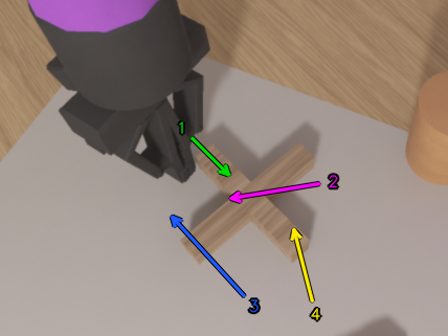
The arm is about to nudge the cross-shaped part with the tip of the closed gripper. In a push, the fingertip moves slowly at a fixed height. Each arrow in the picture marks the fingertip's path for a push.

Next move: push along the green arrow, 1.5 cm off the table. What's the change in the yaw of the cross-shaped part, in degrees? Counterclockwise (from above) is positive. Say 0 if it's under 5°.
0
